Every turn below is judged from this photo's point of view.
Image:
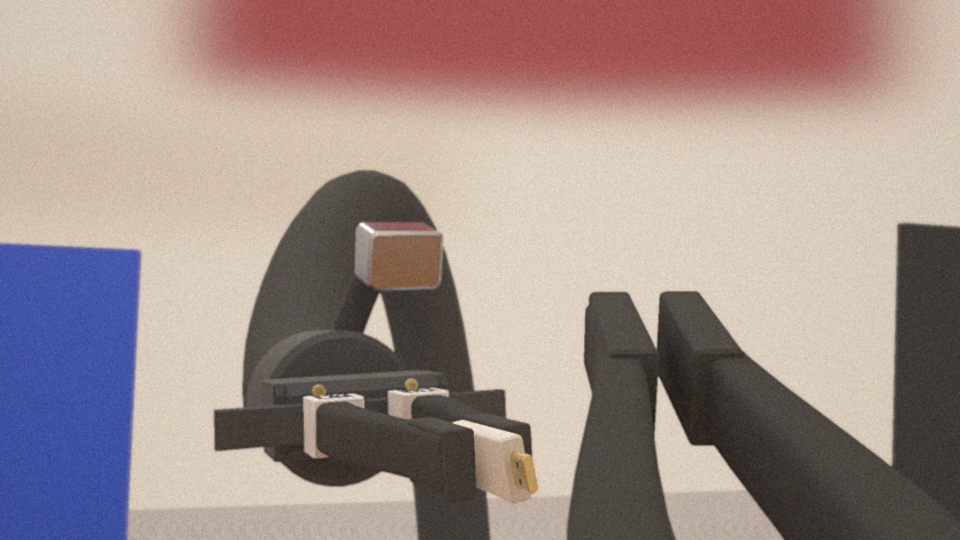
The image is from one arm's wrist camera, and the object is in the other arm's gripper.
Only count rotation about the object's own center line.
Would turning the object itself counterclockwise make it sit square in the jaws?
No
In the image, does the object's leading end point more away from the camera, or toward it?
Toward
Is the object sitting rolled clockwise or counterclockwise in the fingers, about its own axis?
Counterclockwise
